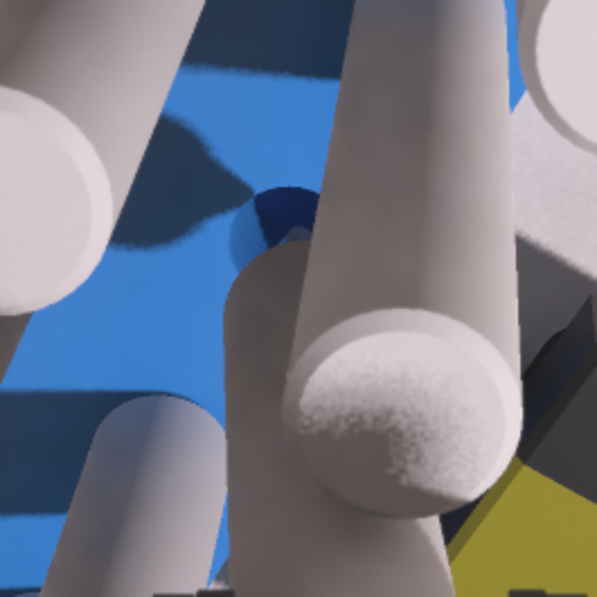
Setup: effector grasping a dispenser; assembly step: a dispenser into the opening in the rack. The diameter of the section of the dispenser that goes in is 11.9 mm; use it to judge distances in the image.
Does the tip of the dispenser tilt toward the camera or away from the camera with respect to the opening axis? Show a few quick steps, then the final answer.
Tip at [298, 238]
50 mm back along its center line: [329, 494]
If it were straight, that would be at [242, 524]
The difference has a component of 41.6 px toward the camera
At about 12.09 px/mm, that's 41.6 / 12.09 = 3.4 mm
Its back end leans asin(3.4 / 50) = 4° that way, so its tip points away from the camera
=> Away
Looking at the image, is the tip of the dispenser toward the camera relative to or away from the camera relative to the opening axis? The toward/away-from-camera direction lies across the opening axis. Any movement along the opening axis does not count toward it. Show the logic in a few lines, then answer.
Tip at [298, 238], opening at [290, 244]
Gap along the axis ≈ 9.6 mm
Pushed straight in, it lands at [306, 198]
Its miss has a component of 48.2 px toward the camera
Scale that way ≈ 9.28 px/mm
Offset = 48.2 / 9.28 = 5.2 mm
=> Toward
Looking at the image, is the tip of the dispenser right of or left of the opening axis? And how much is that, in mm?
0.6 mm right
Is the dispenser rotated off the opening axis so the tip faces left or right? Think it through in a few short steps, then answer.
Tip at [298, 238]
50 mm back along its center line: [329, 494]
If it were straight, that would be at [242, 524]
The difference has a component of 78.8 px right
At about 14.09 px/mm, that's 78.8 / 14.09 = 5.6 mm
Its back end leans asin(5.6 / 50) = 6° that way, so its tip points left
=> Left
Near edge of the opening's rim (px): [302, 187]
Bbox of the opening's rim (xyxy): [228, 186, 353, 300]
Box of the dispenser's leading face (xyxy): [286, 226, 311, 249]
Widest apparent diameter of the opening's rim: 126 px
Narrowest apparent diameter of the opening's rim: 113 px
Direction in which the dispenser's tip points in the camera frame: [-0.15, -0.35, 0.92]
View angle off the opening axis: 25 degrees
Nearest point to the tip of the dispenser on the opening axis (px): [282, 285]
